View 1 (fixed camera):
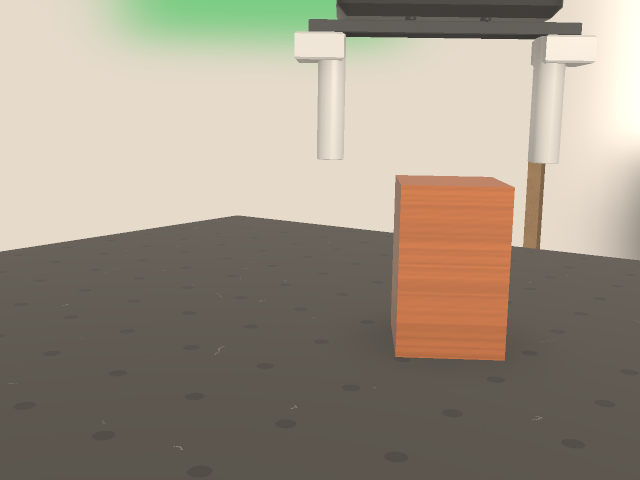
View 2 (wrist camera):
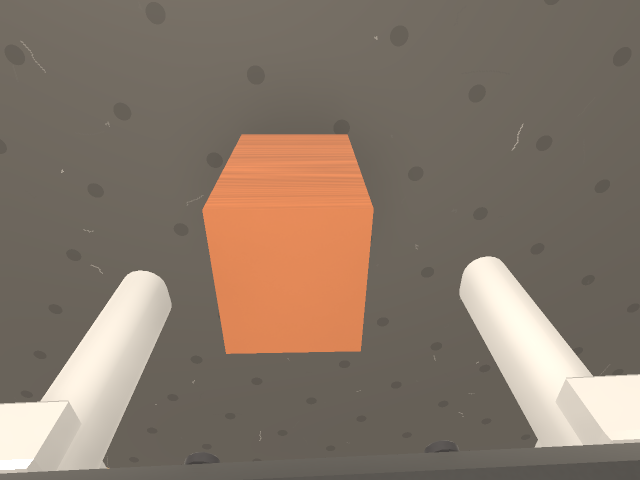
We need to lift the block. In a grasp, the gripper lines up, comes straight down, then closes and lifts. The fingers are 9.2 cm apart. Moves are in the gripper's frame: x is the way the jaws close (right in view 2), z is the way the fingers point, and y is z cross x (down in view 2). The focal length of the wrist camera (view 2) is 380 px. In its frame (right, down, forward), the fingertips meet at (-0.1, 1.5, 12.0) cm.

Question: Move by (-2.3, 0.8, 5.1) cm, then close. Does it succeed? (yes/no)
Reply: yes
